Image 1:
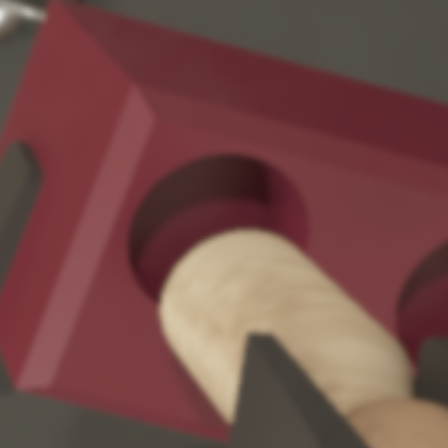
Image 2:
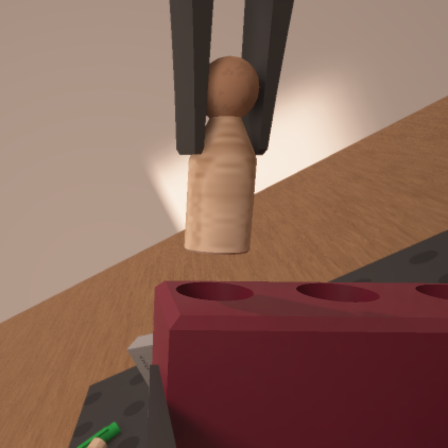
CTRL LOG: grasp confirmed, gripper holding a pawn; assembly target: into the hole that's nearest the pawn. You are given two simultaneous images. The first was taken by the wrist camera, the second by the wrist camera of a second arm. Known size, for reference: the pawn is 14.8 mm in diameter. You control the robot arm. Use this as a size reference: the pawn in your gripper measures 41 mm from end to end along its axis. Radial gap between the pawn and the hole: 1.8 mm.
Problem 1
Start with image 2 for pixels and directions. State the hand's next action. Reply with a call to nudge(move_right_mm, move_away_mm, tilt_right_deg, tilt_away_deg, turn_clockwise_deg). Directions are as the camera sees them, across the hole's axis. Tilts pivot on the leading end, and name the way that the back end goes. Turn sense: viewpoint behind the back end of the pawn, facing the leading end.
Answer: nudge(0.1, 2.6, 0, -2, 0)
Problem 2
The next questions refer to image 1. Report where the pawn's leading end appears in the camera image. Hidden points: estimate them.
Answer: (237, 302)
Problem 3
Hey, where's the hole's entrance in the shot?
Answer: (218, 238)
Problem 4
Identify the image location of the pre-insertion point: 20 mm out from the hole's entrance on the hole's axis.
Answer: (291, 326)
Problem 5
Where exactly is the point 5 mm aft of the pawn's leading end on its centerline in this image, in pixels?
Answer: (256, 323)
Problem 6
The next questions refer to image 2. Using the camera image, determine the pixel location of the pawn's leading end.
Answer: (216, 250)
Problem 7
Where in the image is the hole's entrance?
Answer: (214, 290)
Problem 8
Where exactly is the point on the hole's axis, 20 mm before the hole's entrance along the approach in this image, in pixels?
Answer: (219, 206)
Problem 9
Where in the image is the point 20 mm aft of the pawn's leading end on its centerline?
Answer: (222, 160)
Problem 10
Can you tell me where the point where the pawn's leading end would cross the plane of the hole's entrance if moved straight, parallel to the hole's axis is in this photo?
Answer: (213, 293)
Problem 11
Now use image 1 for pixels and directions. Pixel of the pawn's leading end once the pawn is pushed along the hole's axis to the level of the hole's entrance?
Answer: (203, 259)
